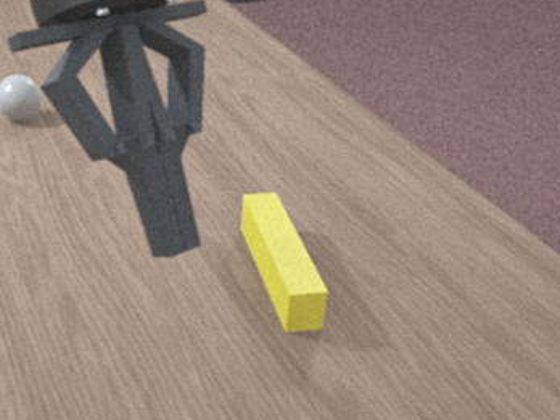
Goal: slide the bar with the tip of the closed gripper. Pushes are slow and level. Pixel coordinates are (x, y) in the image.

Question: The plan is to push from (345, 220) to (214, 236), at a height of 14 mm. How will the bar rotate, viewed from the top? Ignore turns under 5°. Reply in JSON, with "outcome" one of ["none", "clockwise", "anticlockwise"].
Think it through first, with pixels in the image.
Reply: In the image, it goes mostly left.
The center of mass is at (280, 257).
The push's line passes above the center of mass.
Pushing left, above the center of mass, turns it counterclockwise.
Answer: {"outcome": "anticlockwise"}
